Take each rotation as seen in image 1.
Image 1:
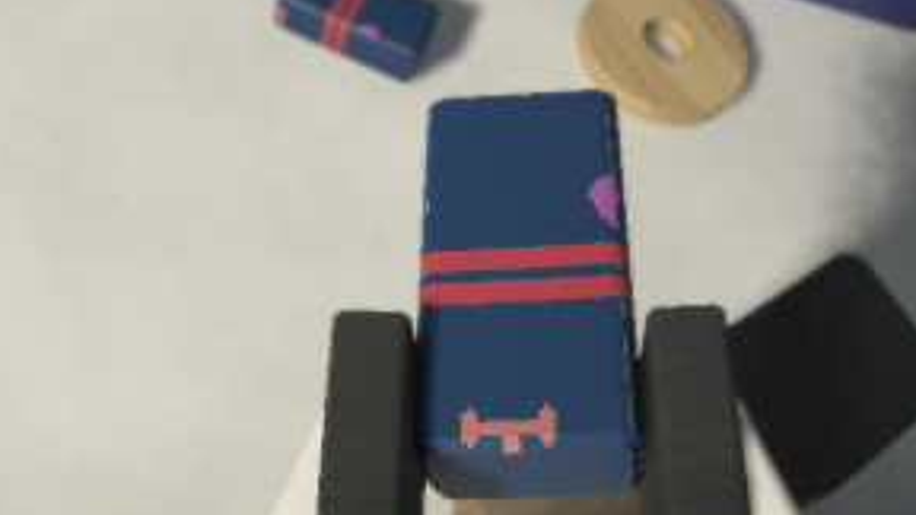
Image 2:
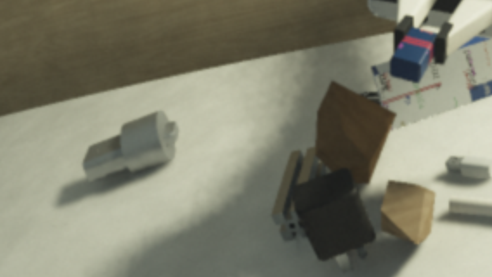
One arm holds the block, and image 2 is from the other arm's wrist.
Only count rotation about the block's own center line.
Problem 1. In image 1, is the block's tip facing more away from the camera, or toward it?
away
